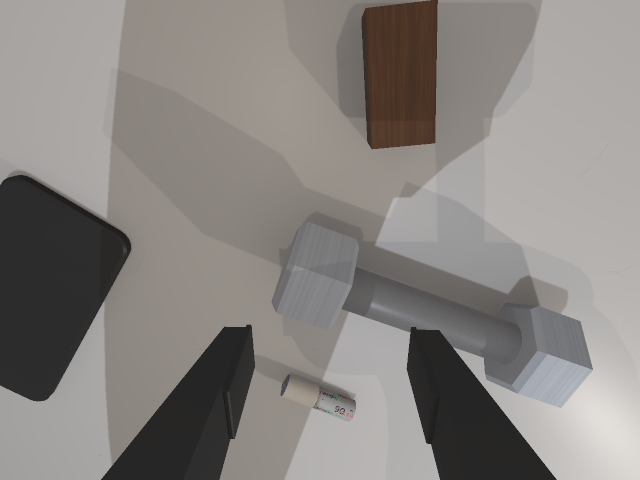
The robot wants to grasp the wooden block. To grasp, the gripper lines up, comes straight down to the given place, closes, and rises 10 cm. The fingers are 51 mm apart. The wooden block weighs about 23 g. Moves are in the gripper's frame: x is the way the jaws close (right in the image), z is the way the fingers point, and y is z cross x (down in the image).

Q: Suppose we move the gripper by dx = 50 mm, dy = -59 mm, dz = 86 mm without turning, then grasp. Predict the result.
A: A finger hits the wooden block on the way in.

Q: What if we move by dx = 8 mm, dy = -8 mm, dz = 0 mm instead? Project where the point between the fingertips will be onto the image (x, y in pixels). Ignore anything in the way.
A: [354, 327]

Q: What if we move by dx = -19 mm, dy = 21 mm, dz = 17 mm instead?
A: [282, 362]

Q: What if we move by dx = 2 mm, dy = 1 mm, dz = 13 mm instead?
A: [336, 324]

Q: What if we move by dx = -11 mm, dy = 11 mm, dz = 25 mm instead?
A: [302, 327]
